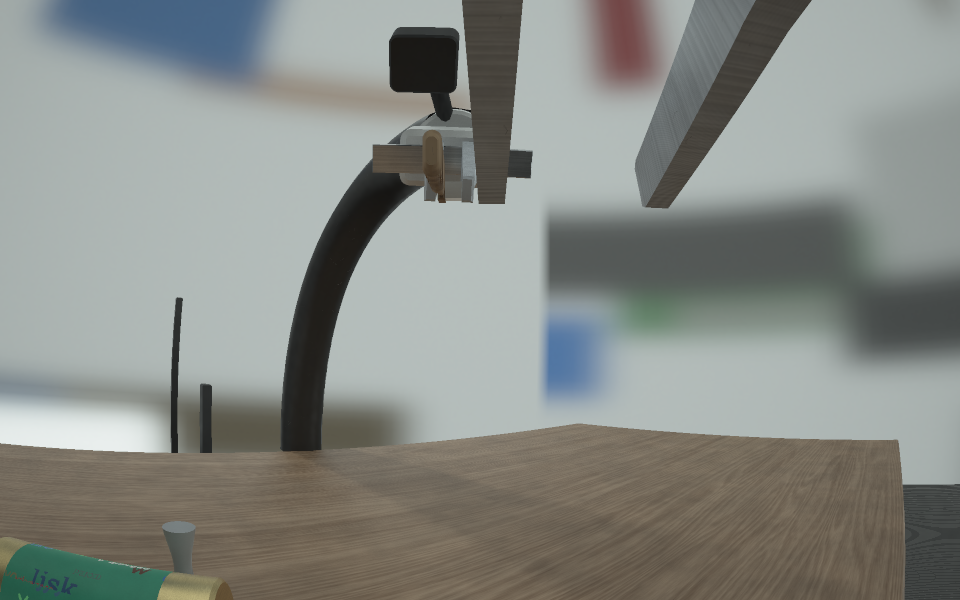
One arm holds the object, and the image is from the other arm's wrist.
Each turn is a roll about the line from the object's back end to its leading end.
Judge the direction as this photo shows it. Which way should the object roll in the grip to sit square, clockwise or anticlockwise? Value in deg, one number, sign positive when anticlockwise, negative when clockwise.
-2.8
